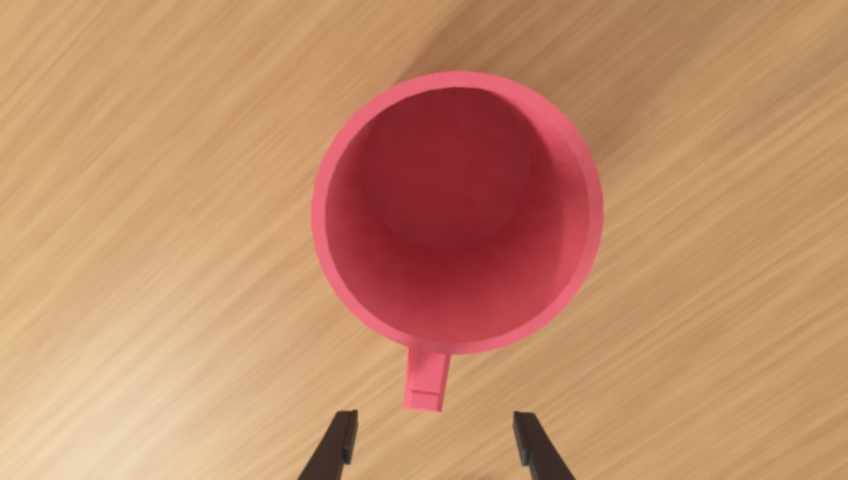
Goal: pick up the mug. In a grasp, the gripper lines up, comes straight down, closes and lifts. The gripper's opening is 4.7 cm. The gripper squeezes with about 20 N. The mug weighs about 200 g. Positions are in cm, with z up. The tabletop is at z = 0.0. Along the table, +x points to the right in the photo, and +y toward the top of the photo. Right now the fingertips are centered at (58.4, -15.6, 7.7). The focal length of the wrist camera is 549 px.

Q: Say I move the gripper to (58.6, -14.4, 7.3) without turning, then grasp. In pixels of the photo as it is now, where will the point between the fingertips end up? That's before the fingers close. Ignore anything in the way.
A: (443, 375)

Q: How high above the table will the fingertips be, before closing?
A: 7.3 cm

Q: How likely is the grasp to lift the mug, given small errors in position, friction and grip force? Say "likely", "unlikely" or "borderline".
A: borderline

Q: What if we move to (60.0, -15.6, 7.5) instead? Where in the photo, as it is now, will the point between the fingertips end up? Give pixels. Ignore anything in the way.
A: (487, 414)

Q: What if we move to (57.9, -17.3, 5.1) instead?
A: (420, 413)
